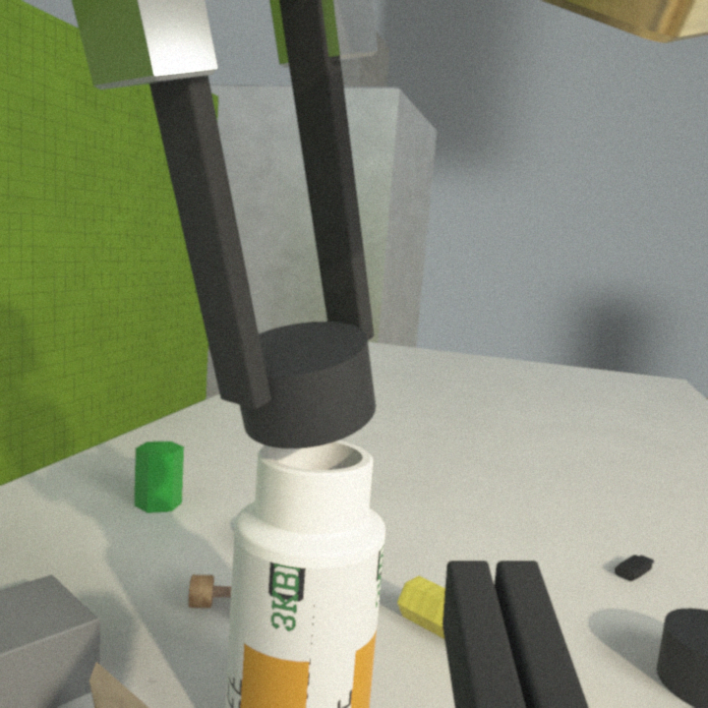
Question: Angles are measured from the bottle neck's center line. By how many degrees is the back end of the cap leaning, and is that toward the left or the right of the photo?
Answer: 12°, toward the left.

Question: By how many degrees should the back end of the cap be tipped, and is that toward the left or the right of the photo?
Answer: 12°, toward the right.

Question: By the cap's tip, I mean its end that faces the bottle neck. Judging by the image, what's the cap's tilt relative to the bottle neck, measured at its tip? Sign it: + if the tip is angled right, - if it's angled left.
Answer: 12°

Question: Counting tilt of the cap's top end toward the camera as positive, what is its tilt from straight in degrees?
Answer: 13°

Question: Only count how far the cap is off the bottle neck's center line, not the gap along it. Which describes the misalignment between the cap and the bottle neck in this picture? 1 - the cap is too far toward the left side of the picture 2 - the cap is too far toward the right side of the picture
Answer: 1

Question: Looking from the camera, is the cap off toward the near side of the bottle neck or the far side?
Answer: Near side
